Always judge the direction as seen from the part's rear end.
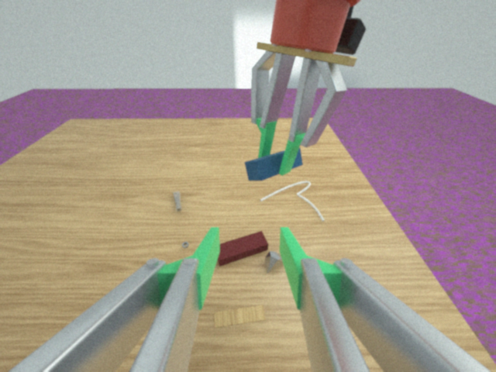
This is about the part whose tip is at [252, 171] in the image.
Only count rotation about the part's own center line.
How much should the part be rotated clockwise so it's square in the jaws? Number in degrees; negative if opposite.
-30
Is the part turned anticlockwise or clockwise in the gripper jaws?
clockwise
